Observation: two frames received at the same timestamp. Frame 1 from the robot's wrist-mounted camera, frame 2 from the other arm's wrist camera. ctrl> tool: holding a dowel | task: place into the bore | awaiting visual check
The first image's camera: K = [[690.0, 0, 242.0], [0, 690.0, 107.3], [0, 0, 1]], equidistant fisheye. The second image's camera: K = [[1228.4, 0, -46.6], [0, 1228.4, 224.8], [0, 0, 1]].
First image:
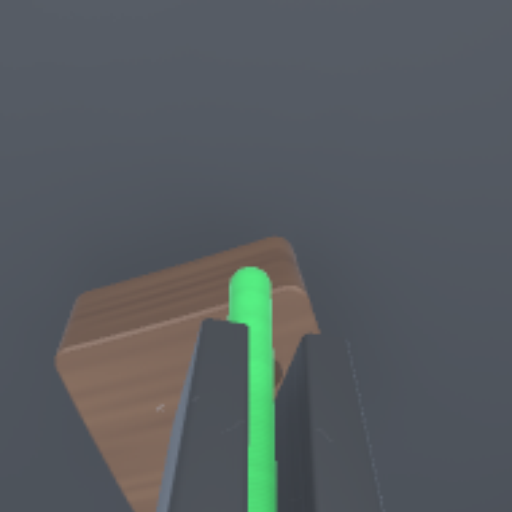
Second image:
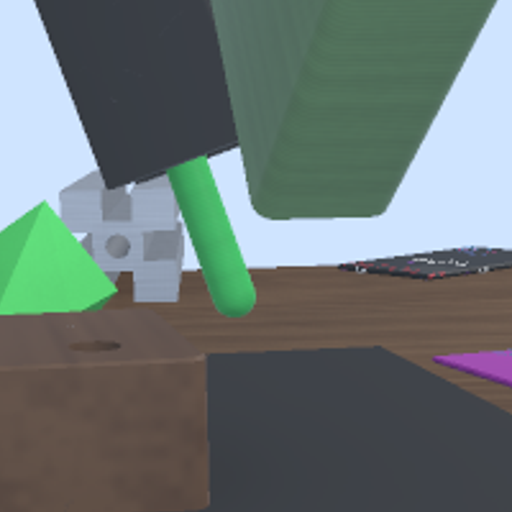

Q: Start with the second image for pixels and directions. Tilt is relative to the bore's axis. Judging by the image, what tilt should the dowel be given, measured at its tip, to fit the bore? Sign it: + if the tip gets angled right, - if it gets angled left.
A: -18°
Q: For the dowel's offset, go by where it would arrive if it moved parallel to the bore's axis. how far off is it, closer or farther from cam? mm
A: closer, 0.6 mm
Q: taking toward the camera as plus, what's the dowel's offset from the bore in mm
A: +0.6 mm
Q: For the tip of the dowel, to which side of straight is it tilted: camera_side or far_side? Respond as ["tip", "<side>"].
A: ["tip", "camera_side"]
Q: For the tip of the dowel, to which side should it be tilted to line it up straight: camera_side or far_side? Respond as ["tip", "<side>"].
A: ["tip", "far_side"]
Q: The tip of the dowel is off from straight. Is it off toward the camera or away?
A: toward
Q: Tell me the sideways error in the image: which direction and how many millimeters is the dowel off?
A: Right, 17.8 mm
